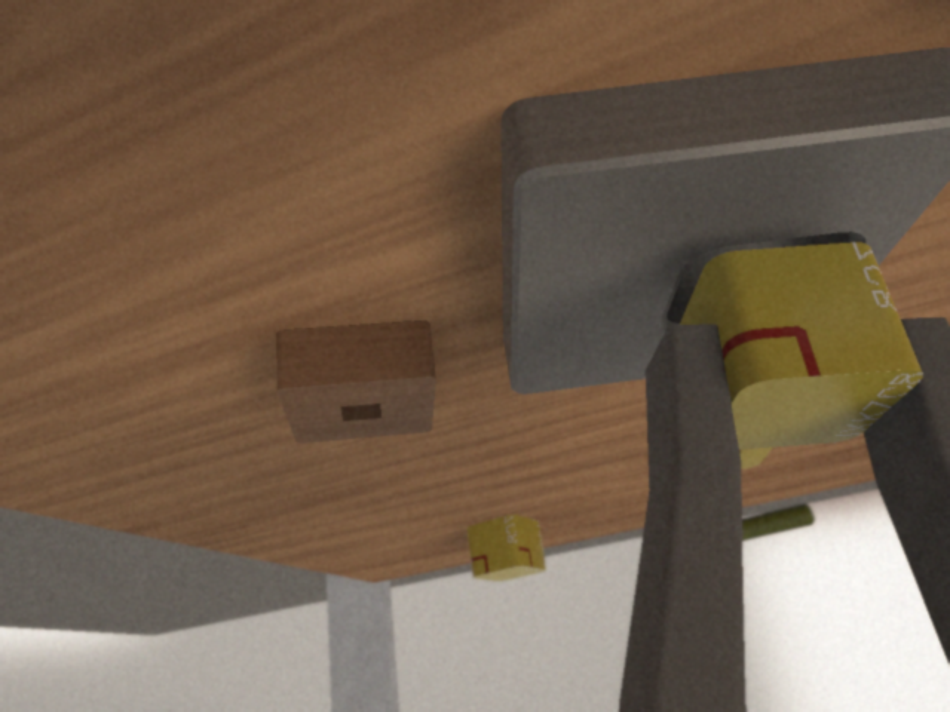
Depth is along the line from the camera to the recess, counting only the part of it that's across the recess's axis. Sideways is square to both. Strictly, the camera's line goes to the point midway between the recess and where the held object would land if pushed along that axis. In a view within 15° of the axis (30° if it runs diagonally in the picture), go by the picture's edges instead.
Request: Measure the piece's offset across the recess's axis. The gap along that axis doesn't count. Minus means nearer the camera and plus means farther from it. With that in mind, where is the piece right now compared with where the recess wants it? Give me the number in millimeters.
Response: -9.6 mm
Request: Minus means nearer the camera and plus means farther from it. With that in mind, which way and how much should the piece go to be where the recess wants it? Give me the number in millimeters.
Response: +9.6 mm
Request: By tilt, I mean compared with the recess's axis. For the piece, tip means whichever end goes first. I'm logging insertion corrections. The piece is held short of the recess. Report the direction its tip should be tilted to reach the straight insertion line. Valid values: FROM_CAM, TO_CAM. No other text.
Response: TO_CAM
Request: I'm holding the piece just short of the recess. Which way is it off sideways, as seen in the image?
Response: Right.
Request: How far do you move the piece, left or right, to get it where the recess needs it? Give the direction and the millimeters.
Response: 1.7 mm left
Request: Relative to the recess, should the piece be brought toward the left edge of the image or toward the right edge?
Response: It should be brought toward the left edge.
